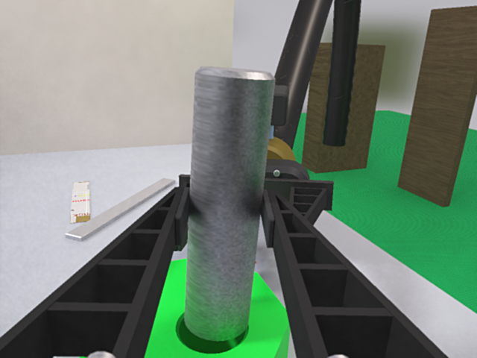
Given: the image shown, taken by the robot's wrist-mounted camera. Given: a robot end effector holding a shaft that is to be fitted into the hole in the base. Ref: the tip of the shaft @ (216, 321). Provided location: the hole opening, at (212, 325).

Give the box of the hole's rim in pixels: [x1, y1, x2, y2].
[178, 304, 245, 351]
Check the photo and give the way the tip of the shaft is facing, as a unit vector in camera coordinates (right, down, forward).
[-0.08, 0.94, 0.32]
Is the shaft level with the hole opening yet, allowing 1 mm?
Yes
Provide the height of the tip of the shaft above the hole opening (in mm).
1 mm
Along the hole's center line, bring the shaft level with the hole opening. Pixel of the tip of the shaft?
(216, 322)
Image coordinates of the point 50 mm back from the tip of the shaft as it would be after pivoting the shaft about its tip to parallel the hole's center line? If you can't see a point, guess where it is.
(218, 222)
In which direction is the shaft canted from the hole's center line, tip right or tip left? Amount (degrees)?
Left, 3°
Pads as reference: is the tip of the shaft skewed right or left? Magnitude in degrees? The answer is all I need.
Left, 3°
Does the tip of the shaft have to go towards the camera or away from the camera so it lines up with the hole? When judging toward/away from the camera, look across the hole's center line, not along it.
Towards
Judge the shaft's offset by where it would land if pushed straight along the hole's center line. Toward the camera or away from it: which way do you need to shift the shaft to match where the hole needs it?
Toward
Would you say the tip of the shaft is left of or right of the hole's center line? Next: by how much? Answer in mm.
Right, 2 mm
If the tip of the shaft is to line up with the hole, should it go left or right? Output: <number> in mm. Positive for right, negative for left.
-2
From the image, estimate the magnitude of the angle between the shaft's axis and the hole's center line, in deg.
3°
